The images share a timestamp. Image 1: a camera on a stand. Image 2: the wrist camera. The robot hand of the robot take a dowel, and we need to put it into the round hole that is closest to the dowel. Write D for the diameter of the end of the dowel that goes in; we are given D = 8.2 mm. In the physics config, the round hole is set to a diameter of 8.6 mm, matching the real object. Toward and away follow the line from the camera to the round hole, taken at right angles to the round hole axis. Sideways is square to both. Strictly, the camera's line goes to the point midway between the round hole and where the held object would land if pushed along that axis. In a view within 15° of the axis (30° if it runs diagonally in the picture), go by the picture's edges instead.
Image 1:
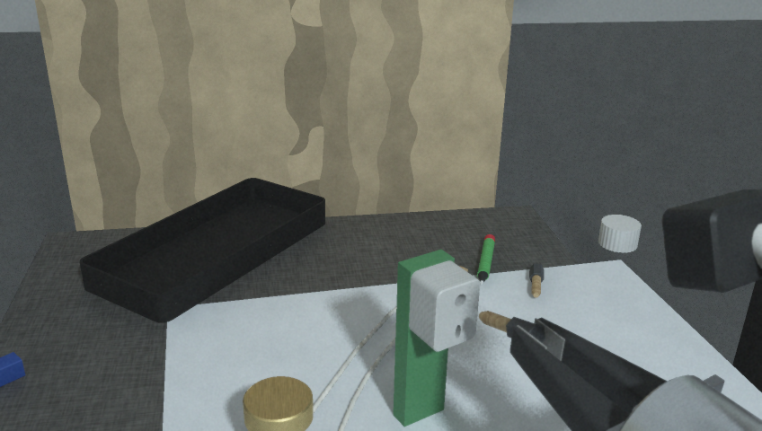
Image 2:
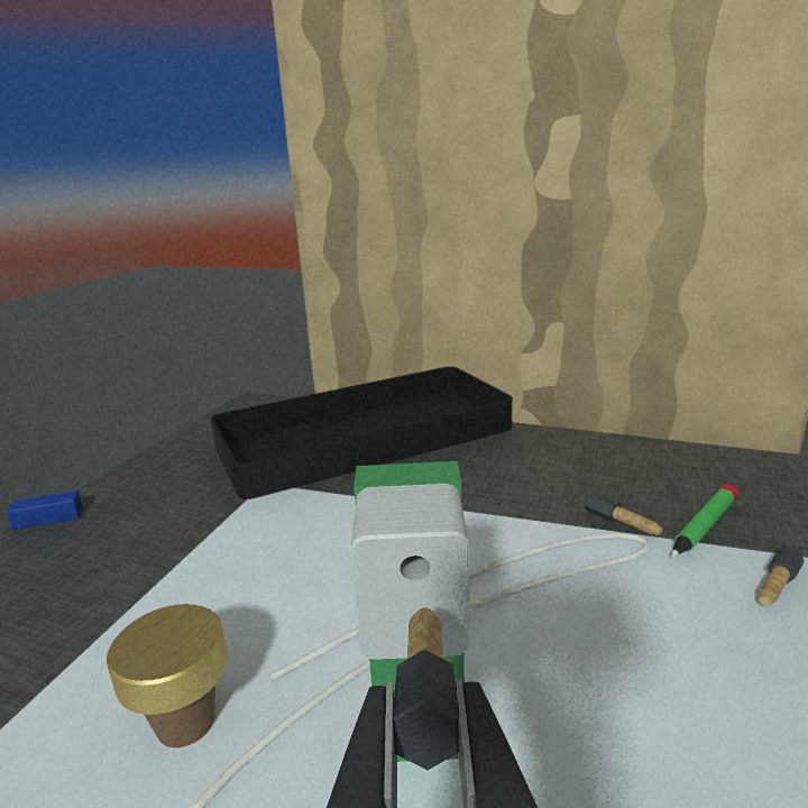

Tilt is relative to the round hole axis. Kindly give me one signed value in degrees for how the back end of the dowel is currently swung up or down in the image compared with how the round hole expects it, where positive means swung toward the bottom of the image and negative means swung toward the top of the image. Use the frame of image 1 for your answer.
-10.6°
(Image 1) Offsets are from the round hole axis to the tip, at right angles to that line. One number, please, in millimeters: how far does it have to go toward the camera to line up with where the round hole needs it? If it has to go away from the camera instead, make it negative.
+2.4 mm
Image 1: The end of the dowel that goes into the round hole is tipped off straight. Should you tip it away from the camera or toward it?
toward
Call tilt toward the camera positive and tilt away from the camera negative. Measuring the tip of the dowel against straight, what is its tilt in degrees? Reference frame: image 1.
-12.7°
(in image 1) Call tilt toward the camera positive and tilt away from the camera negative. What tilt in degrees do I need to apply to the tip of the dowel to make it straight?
+12.7°
